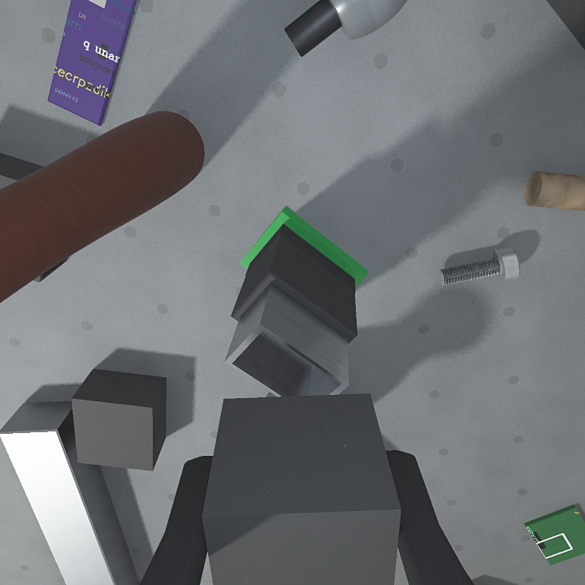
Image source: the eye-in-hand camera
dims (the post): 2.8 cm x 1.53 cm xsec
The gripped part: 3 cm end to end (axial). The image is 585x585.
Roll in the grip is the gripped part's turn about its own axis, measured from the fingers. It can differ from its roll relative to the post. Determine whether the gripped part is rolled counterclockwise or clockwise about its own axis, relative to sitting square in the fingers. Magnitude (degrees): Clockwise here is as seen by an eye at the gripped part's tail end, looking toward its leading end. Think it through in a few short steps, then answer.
Across its leading end, its midline runs from [227, 432] to [368, 427]
Square in the fingers, that would run from [227, 431] to [368, 427]
So it's rolled about 0°
So: 0°

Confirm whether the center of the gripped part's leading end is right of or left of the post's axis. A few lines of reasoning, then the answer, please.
Leading end at [298, 429], post at [286, 373]
Gap along the axis ≈ 15.0 mm
Pushed straight on, it lands at [302, 386]
Its miss has a component of 17.3 px right
Scale that way ≈ 3.94 px/mm
Offset = 17.3 / 3.94 = 4.4 mm
So: Right

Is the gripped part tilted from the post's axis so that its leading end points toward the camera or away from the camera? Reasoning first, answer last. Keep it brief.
If it were straight, the gripped part would be seen about 46° from end-on
It's seen about 42° from end-on
Its tail end leans 46 - 42 = 4° toward the camera, so its leading end points away from the camera
So: Away

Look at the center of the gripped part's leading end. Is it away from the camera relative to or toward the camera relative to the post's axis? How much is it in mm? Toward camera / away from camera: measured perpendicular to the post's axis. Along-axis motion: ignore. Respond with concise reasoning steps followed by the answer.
Leading end at [298, 429], post at [286, 373]
Gap along the axis ≈ 15.0 mm
Pushed straight on, it lands at [302, 386]
Its miss has a component of 10.1 px away from the camera
Scale that way ≈ 3.08 px/mm
Offset = 10.1 / 3.08 = 3.3 mm
So: Away, 3.3 mm

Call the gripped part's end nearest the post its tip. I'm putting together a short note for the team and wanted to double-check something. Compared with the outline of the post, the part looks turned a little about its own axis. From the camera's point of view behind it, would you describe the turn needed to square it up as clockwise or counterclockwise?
Clockwise

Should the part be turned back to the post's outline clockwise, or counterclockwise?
clockwise

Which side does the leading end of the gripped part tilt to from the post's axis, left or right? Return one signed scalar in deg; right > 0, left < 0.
-5
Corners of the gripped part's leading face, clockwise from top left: [223, 397], [370, 392], [367, 458], [231, 463]
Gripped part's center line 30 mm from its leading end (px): [302, 551]
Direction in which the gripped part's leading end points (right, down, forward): [-0.02, -0.43, 0.90]
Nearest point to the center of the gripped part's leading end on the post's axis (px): [280, 416]
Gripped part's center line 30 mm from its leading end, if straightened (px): [285, 558]
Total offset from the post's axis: 5.5 mm
